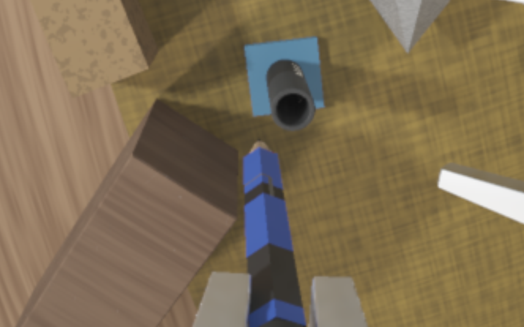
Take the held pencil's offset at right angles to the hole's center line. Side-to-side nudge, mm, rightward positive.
11 mm
